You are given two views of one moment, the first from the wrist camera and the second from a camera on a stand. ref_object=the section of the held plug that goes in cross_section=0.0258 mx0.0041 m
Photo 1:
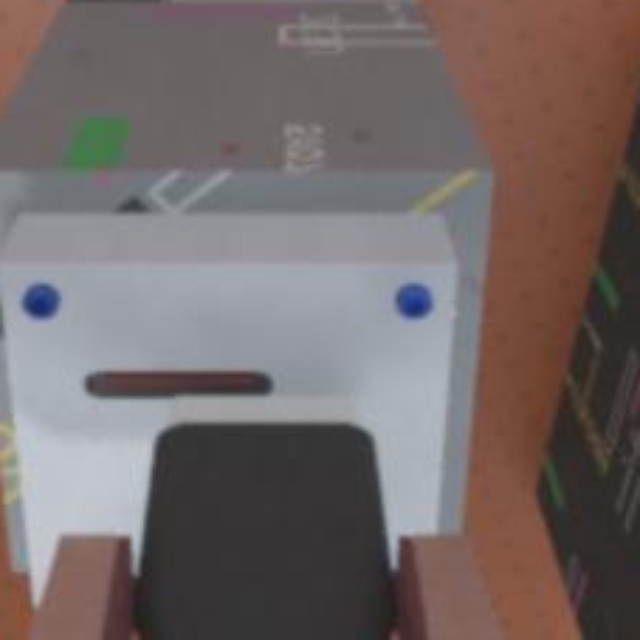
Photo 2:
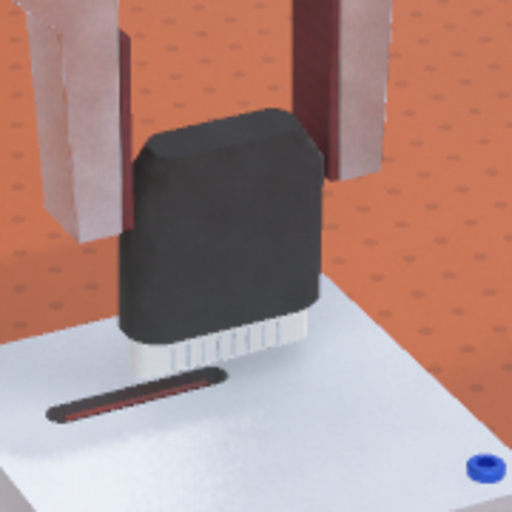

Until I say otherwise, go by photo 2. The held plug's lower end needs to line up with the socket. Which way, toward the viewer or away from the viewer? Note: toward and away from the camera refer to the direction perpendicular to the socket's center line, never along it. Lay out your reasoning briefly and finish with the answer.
Photo 2: leading end at [218, 352], socket at [137, 394]
Photo 1: leading end at [264, 406], socket at [178, 385]
Let g be the gap along the axis, d the offset away from photo 2's camera, and s the offset to the right in photo 2
s ≈ 10.9 mm
In photo 2 it looks 5.4 mm out along the axis: 0.85 g + 0.52 d - 0.01 s = 5.4
In photo 1 it looks 1.5 mm out along the axis: 0.69 g - 0.69 d + 0.23 s = 1.5
Solving: g = 3.5 mm, d = 4.9 mm
Final answer: Toward
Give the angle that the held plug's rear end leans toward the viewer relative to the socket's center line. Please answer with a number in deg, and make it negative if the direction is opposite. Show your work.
Leading end at [218, 352]
30 mm back along its center line: [222, 156]
If it were straight, that would be at [217, 151]
The difference has a component of 4.7 px toward the viewer
At about 3.58 px/mm, that's 4.7 / 3.58 = 1.3 mm
Its rear end leans asin(1.3 / 30) = 2° that way, so its leading end points away from the viewer
Final answer: 2
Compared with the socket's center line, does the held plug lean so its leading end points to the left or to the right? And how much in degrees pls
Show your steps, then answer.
Leading end at [218, 352]
30 mm back along its center line: [222, 156]
If it were straight, that would be at [217, 151]
The difference has a component of 5.3 px to the right
At about 7.69 px/mm, that's 5.3 / 7.69 = 0.7 mm
Its rear end leans asin(0.7 / 30) = 1° that way, so its leading end points to the left
Final answer: Left, 1°
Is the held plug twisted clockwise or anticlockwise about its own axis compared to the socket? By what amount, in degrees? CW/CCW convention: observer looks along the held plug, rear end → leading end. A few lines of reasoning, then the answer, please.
Across its leading end, its midline runs from [133, 374] to [302, 331]
Matched to the socket, that would run from [133, 374] to [302, 331]
So it's rolled about 0°
Final answer: 0°
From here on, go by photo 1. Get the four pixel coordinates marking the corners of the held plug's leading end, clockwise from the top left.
[170, 394], [359, 394], [357, 417], [171, 418]
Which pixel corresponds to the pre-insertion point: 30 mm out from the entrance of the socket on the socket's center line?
[153, 598]
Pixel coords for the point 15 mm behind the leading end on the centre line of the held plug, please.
[264, 509]
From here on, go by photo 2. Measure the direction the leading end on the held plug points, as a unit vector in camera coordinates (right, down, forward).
[0.00, 0.92, 0.39]
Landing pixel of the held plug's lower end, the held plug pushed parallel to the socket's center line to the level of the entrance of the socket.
[218, 374]
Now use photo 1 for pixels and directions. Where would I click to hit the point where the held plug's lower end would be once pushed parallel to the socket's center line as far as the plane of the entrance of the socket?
[264, 387]
